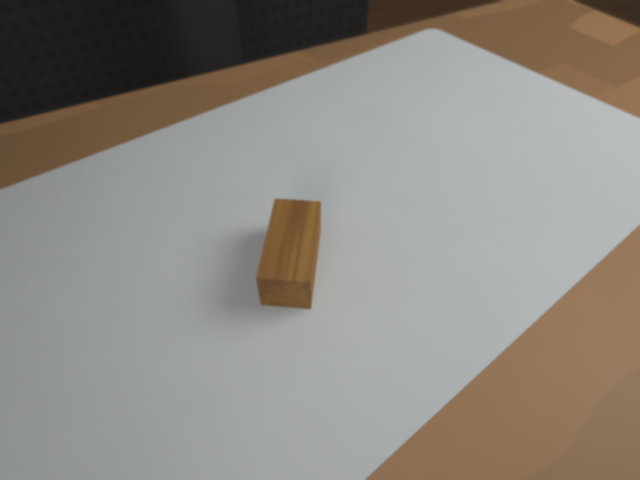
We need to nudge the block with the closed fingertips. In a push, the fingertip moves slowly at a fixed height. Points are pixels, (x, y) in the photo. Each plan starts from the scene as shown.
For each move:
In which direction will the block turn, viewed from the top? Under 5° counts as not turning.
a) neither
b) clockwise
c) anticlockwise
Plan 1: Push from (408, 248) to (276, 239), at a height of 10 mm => c
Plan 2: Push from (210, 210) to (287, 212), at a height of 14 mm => b
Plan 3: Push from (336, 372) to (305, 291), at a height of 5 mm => a
